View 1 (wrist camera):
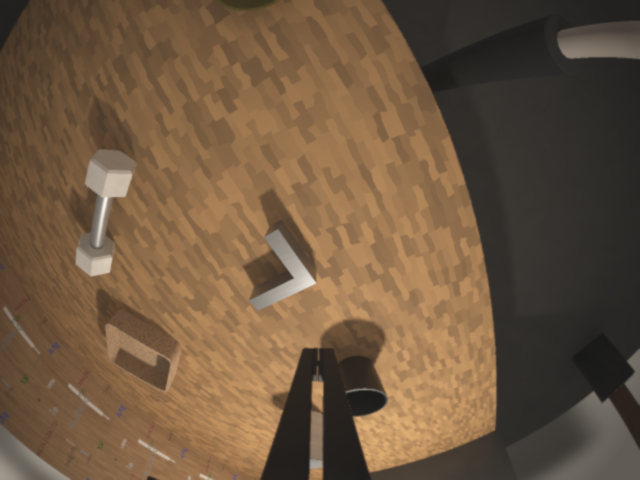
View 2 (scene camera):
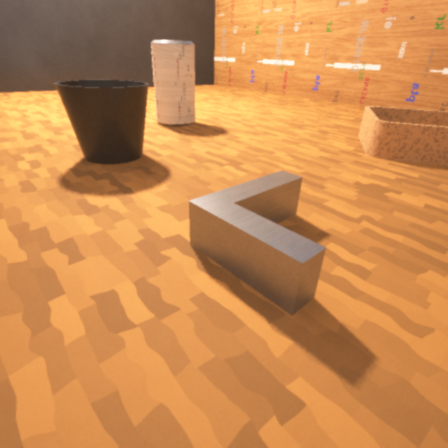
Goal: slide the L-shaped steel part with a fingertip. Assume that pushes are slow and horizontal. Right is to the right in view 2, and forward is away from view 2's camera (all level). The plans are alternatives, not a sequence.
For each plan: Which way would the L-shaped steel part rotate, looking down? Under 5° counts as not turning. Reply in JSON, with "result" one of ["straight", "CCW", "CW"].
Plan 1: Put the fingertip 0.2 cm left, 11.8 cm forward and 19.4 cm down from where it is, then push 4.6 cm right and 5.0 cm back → {"result": "CW"}
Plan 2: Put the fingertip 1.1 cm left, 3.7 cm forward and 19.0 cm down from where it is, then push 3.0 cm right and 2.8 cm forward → {"result": "straight"}
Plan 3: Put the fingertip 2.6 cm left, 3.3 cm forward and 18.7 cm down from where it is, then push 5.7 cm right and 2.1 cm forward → {"result": "CCW"}
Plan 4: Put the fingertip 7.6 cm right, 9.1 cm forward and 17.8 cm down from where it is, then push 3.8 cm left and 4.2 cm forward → {"result": "CCW"}
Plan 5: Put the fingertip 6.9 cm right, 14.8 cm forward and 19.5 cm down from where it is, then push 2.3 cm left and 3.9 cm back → {"result": "straight"}
